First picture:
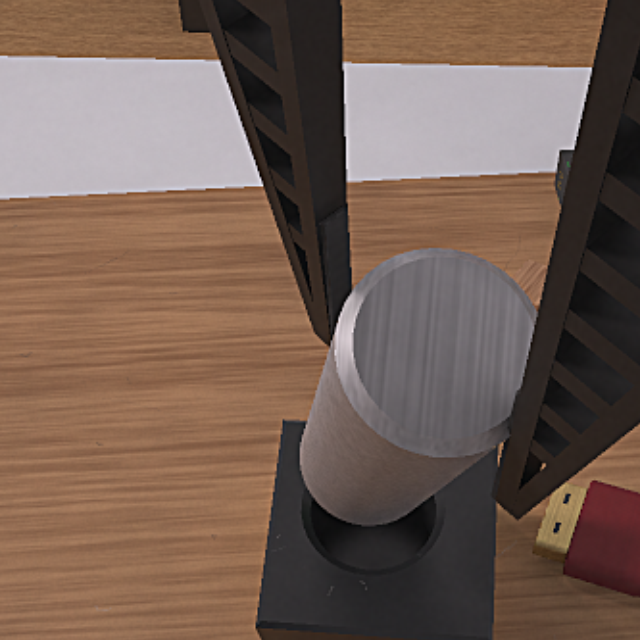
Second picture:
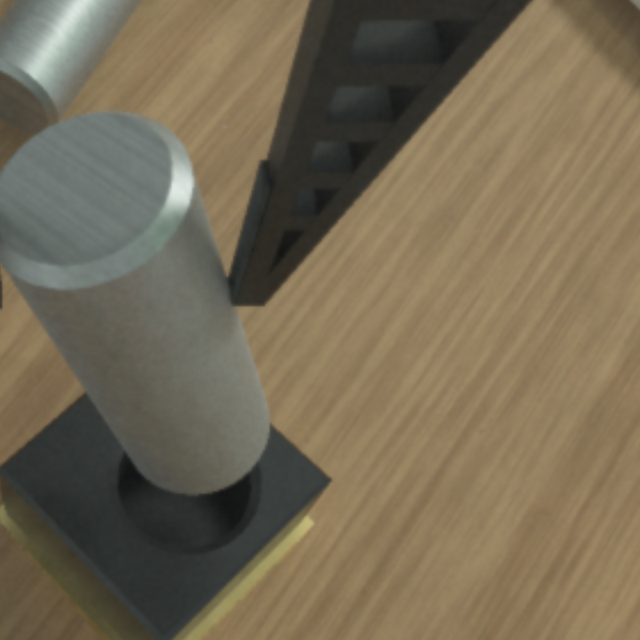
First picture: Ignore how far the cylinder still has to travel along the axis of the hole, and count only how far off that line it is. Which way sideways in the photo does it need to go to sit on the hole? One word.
right

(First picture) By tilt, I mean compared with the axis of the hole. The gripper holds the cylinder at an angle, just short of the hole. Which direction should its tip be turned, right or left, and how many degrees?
Right, 8 degrees

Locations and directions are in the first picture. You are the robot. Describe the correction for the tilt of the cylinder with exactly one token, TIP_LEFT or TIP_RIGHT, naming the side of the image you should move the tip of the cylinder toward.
TIP_RIGHT

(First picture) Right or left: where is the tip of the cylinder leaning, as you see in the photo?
left

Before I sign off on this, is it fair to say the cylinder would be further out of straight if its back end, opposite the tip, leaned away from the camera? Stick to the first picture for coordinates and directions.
No

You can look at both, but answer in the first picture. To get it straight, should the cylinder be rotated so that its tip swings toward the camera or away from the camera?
Toward the camera
